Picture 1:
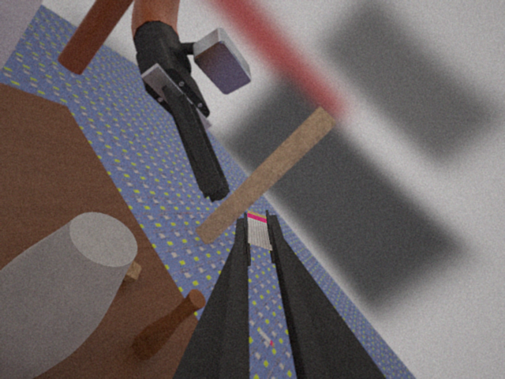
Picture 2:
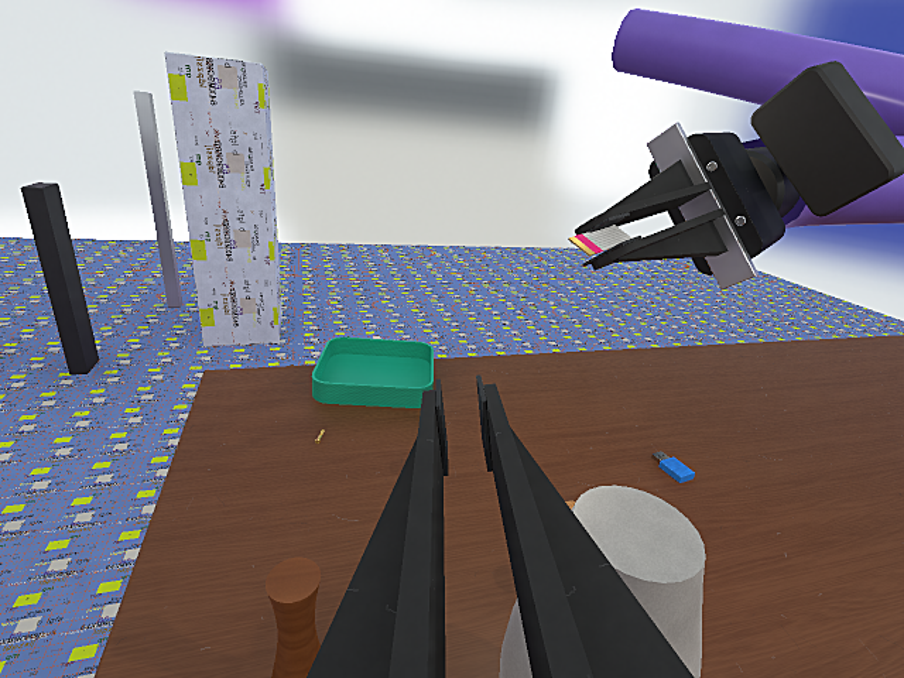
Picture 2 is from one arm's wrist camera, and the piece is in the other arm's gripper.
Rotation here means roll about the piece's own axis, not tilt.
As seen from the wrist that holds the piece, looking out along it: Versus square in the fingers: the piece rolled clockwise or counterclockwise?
Clockwise
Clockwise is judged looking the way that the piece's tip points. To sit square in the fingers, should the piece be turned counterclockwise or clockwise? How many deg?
Counterclockwise, 26 degrees
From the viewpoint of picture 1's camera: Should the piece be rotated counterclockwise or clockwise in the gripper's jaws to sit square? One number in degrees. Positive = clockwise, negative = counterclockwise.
-26
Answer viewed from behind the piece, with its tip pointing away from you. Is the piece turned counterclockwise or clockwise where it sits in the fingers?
Clockwise
